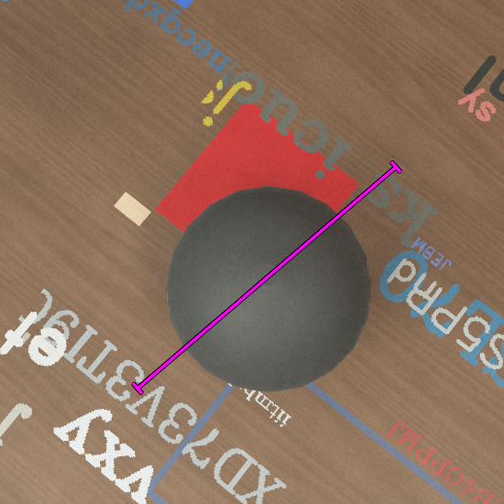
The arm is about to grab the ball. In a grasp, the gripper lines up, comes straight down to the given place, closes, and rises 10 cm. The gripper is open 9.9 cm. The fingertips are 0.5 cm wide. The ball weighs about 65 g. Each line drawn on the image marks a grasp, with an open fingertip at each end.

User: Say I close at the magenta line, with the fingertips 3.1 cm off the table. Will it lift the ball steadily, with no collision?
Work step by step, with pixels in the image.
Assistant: Open fingertips: (137, 388) and (395, 167)
Way in: clear.
The fingers overlap it by 2.8 cm from their tips.
Width at the pads: 5.8 cm
Once gripped, the pads press on it about 10° from head-on.
Weight: about 65 g
Center of mass: (269, 288), 0.3 cm horizontally from the middle of where it's gripped
The pads can hold that.
Answer: Yes
